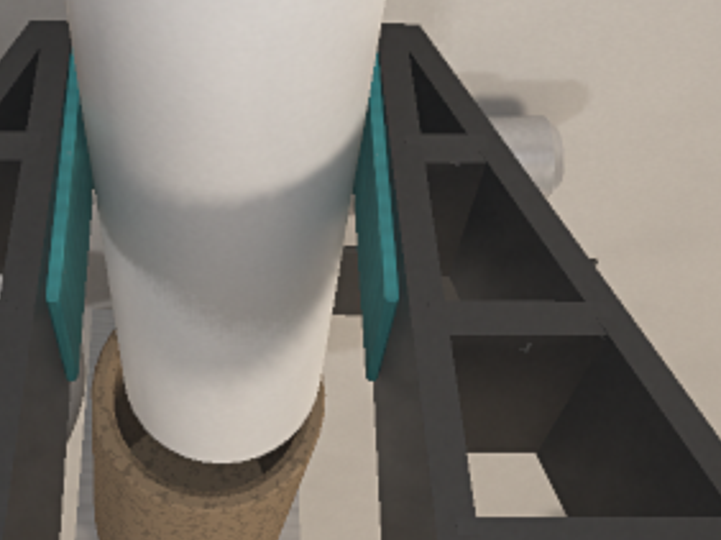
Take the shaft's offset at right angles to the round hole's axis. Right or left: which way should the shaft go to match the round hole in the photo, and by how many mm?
Left, 1.2 mm
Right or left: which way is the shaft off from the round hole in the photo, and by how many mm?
Right, 1.2 mm
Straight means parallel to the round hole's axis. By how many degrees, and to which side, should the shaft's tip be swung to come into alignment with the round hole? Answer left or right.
4.1 degrees, left
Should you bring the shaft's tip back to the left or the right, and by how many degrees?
The left, 4.1°
